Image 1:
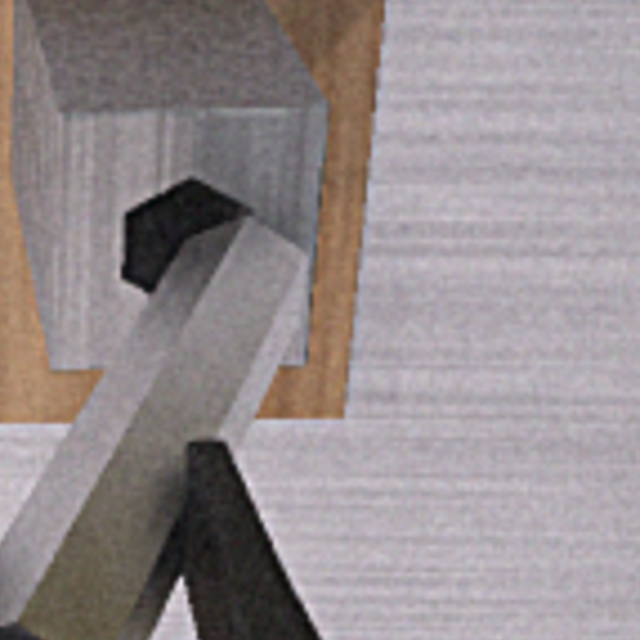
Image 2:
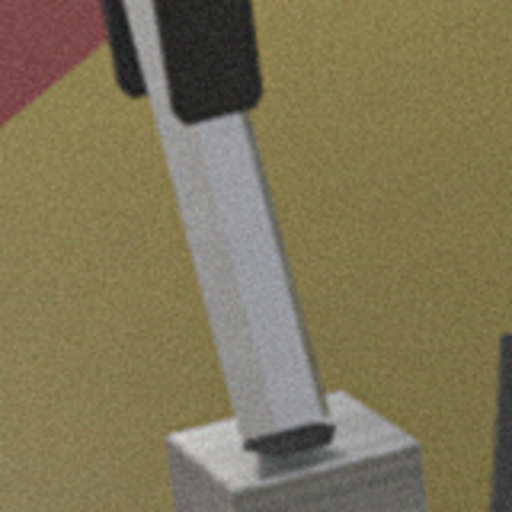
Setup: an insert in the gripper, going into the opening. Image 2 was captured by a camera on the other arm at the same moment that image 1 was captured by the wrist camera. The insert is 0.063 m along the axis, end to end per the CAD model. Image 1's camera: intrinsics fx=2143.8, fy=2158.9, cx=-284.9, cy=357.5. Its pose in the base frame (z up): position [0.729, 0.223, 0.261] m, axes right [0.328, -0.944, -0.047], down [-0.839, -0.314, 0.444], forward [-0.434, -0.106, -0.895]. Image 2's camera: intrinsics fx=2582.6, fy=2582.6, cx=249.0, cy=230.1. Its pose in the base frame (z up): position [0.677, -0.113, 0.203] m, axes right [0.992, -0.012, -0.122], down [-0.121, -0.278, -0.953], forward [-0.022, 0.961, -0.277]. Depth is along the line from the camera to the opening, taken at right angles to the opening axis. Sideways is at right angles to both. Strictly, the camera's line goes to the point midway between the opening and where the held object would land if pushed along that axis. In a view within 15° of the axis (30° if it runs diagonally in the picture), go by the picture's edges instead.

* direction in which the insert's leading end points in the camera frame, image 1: [0.41, -0.43, 0.81]
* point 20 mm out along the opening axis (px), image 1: [226, 351]
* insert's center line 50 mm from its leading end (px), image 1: [74, 591]
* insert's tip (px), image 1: [243, 278]
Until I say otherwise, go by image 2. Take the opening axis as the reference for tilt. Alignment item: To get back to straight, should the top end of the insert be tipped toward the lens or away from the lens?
The top end should be tipped 20° toward the lens.
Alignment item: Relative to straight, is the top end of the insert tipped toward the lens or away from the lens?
The top end is tipped 20° away from the lens.
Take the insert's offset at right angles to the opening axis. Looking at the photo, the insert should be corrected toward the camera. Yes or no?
No
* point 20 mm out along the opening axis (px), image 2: [269, 275]
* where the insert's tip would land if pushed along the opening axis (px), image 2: [290, 452]
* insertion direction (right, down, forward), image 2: [0.12, 0.95, 0.28]
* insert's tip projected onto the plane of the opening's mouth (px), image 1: [238, 263]
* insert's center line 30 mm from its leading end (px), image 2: [219, 177]
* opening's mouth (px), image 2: [289, 437]
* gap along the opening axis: 2.9 mm
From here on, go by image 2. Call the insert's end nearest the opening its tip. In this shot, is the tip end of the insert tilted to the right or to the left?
It's tilted to the right.
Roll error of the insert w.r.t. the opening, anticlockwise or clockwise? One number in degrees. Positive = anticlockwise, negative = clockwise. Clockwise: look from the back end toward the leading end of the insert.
0
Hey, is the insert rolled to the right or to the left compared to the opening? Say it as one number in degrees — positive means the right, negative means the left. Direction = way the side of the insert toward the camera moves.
0
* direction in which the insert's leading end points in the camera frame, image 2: [0.26, 0.96, -0.07]
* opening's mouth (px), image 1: [186, 245]
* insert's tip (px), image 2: [287, 428]
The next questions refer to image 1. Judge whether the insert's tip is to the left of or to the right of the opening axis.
right
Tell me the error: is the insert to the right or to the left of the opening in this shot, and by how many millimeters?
To the right, 3.3 millimeters
